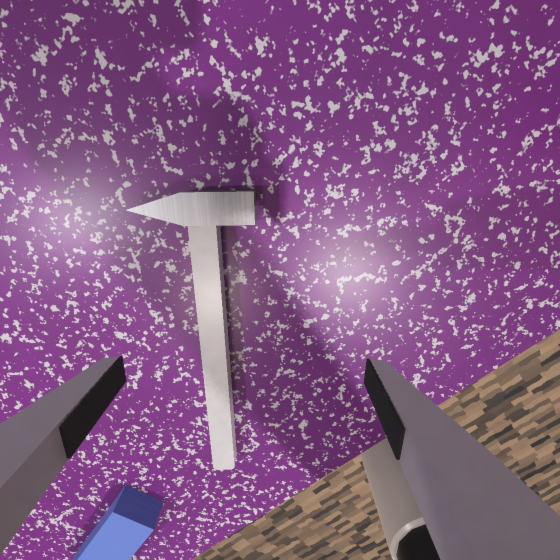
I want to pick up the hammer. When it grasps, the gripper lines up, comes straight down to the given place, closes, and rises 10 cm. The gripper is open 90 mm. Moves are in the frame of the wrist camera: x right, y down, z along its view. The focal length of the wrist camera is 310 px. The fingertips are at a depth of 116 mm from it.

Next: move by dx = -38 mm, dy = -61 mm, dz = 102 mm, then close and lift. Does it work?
Yes.

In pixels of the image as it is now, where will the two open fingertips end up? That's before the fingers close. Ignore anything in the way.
(143, 239) and (272, 241)

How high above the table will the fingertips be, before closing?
12 mm

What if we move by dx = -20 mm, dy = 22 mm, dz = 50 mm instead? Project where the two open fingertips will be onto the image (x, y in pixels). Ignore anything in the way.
(133, 383) and (301, 384)

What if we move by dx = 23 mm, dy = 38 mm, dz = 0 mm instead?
(186, 470) and (425, 470)

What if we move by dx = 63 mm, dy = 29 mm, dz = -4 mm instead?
(294, 453) and (541, 454)

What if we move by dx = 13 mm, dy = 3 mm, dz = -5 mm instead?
(153, 381) and (402, 383)

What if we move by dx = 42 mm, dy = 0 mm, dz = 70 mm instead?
(253, 335) and (402, 336)

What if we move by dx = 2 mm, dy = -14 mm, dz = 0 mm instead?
(129, 330) and (369, 333)

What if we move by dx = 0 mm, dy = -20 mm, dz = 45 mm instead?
(168, 304) and (341, 306)
